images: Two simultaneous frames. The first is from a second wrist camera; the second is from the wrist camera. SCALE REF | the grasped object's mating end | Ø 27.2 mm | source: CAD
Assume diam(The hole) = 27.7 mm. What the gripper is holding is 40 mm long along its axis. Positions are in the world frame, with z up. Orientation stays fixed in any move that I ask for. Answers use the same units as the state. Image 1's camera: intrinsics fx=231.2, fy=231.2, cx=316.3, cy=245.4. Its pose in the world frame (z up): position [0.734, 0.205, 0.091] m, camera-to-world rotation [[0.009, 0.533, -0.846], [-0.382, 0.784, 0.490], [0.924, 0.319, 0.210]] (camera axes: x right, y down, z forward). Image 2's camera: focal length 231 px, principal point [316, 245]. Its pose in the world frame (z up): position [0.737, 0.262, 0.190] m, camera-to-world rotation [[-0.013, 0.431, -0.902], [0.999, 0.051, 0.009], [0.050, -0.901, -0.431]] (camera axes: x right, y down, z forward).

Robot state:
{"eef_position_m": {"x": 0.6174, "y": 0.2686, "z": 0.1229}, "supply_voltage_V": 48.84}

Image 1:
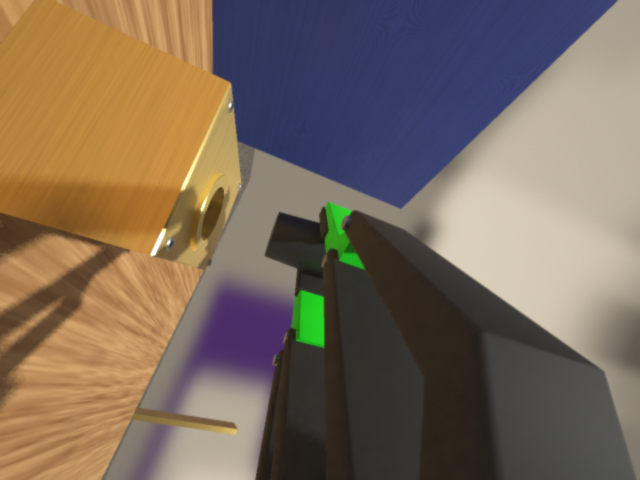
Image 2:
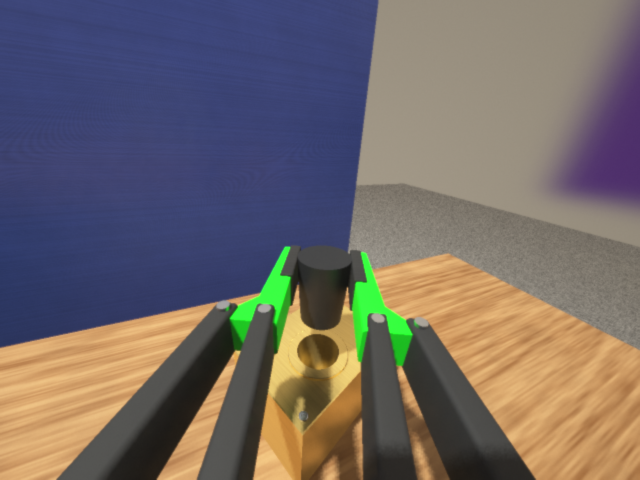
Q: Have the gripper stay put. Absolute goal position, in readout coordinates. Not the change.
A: {"x": 0.6174, "y": 0.2686, "z": 0.1229}
